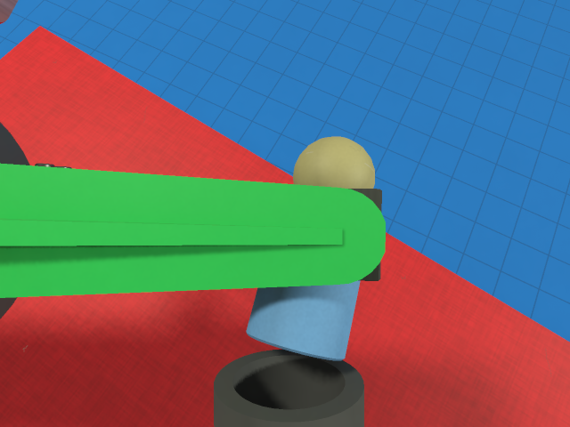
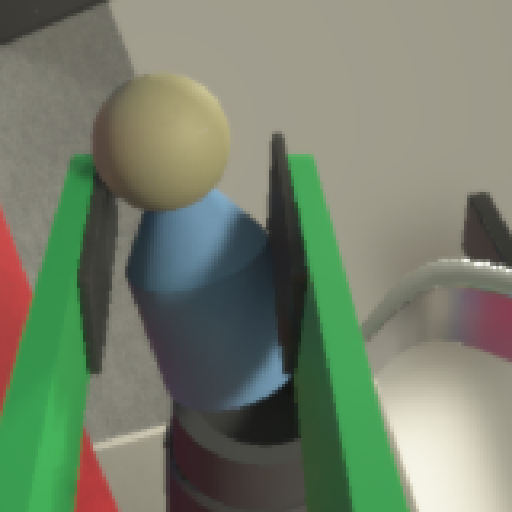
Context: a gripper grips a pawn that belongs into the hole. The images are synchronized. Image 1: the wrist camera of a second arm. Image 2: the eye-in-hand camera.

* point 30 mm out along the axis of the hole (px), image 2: [275, 256]
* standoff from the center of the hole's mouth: 4.7 mm
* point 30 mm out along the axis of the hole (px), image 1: [288, 235]
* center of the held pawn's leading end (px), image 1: [294, 346]
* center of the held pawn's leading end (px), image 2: [231, 368]
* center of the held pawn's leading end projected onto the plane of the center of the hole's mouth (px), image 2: [230, 387]
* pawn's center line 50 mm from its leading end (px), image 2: [142, 84]

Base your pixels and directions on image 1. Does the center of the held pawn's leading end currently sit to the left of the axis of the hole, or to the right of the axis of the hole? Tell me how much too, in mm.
right, 1.2 mm

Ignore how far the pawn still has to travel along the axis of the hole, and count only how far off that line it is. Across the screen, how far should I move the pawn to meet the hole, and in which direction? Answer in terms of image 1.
1.2 mm to the left
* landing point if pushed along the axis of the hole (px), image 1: [294, 366]
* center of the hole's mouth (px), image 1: [288, 378]
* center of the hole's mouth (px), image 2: [263, 390]

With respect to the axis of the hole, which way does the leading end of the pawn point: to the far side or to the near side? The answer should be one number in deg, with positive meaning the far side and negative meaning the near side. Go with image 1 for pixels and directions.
-15.4

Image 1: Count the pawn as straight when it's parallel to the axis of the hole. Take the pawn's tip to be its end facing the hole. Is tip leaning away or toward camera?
toward

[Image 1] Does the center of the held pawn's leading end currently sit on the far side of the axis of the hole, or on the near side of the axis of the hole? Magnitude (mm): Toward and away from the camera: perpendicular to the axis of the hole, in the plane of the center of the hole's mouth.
far side, 5.4 mm

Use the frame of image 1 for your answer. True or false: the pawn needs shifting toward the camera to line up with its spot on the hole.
True
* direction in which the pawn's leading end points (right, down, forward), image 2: [0.28, 0.91, 0.29]
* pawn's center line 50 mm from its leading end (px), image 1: [341, 145]

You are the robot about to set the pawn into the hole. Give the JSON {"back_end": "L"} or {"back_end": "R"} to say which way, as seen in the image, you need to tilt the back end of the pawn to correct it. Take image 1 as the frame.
{"back_end": "L"}

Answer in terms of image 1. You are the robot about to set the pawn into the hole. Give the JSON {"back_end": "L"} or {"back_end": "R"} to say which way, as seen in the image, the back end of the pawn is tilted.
{"back_end": "R"}

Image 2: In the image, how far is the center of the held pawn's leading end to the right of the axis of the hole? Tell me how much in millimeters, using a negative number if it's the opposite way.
-5.5
